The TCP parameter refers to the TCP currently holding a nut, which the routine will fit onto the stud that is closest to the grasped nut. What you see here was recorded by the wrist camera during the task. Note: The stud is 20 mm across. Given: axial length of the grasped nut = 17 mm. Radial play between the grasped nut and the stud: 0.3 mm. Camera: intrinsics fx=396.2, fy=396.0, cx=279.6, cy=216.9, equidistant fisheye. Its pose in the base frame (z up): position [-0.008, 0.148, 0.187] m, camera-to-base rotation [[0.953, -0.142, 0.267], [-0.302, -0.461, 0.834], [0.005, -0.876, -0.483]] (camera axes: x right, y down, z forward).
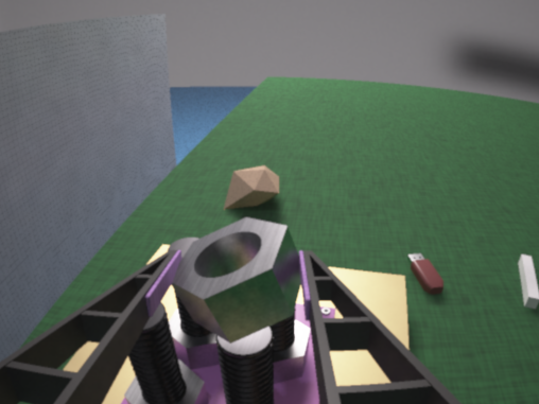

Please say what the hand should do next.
Swing the nut's rear end 19.4° to the right, pivoting on its lower end. Move the nut 2.4 mm to the left and 2.7 mm further from the camera. Then guide it straight on.
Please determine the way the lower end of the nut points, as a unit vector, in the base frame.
[0.32, -0.09, -0.94]
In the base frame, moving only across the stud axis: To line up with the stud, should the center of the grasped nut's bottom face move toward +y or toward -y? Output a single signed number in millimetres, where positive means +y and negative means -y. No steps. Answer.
3.2
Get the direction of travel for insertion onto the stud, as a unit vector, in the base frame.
[0.00, 0.00, -1.00]
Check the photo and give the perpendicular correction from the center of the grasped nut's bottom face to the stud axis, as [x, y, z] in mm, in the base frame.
[-1.9, 3.2, 0.0]
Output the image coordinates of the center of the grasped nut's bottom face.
[249, 297]
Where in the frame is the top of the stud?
[244, 334]
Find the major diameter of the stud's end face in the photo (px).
54
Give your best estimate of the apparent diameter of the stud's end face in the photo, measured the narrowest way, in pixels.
38
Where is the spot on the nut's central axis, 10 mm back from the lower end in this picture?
[236, 272]
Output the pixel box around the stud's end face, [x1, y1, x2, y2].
[217, 316, 271, 354]
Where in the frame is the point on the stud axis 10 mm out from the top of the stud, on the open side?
[242, 312]
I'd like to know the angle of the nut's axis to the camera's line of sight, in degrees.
53.7
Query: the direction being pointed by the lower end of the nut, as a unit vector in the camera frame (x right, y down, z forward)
[0.33, 0.82, 0.46]
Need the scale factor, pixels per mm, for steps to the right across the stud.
3.0
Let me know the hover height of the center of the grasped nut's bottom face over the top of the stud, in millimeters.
18.7
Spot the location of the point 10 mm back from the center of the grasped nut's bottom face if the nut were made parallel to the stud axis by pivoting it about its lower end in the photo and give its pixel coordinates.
[248, 270]
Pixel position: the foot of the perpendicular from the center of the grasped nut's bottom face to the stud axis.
[241, 291]
